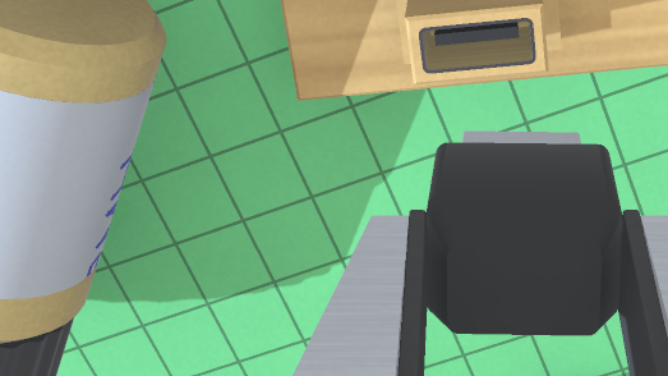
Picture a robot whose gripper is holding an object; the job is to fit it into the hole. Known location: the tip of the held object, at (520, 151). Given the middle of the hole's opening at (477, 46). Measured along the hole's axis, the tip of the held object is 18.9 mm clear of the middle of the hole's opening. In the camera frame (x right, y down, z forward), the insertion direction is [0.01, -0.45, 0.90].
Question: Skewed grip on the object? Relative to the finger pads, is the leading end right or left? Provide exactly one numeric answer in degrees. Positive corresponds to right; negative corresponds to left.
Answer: 2

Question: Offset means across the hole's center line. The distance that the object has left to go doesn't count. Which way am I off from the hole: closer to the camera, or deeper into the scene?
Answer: Deeper into the scene.

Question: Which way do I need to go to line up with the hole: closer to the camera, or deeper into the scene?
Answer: Closer to the camera.

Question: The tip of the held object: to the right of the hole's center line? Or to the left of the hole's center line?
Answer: right

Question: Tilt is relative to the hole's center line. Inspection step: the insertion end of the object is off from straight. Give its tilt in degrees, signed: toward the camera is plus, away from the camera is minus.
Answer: -5°

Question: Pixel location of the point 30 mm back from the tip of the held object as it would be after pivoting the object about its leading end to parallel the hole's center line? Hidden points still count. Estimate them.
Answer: (530, 299)

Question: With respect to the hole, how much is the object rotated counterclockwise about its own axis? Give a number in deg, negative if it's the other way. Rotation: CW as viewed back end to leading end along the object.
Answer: -6

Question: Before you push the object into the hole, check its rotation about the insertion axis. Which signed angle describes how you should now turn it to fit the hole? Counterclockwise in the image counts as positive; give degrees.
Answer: +6°

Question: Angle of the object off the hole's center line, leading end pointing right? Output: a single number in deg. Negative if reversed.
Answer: 1

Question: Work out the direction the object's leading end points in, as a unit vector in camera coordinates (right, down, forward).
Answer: [0.03, -0.36, 0.93]

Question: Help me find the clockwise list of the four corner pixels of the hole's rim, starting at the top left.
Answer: (421, 31), (529, 20), (533, 60), (426, 70)

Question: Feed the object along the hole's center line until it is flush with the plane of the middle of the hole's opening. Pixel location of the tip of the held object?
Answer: (516, 84)

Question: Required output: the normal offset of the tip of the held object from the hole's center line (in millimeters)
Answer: 6.6 mm
